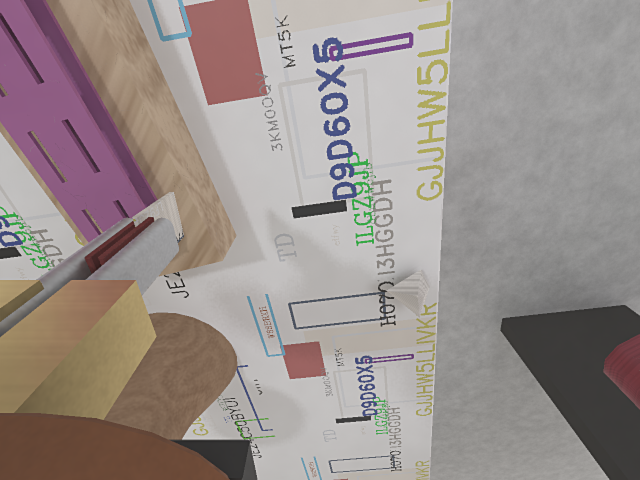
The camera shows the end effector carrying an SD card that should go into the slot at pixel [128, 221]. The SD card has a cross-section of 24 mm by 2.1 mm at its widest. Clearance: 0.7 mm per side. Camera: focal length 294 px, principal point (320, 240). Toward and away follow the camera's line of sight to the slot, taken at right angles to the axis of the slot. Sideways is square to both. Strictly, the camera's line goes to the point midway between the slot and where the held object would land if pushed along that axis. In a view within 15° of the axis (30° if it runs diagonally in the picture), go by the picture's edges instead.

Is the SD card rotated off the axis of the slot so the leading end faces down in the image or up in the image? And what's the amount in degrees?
down, 1 deg
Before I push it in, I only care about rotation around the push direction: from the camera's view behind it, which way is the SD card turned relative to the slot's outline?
Clockwise
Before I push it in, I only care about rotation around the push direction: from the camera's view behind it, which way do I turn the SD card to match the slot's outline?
Counterclockwise
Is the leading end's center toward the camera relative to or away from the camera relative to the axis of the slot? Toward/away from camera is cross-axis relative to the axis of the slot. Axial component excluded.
toward
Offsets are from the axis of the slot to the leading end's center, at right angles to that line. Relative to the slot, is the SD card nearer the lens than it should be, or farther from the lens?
Nearer
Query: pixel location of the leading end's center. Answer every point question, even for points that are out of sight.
(177, 214)
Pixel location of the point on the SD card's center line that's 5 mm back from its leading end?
(172, 218)
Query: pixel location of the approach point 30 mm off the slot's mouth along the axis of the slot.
(90, 249)
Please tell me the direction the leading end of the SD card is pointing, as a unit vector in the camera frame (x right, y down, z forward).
[0.00, -0.45, 0.89]
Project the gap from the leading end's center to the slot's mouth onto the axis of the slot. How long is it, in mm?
9.3 mm
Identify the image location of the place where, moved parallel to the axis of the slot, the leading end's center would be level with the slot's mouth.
(184, 208)
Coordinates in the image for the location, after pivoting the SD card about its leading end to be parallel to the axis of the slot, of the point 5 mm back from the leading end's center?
(172, 218)
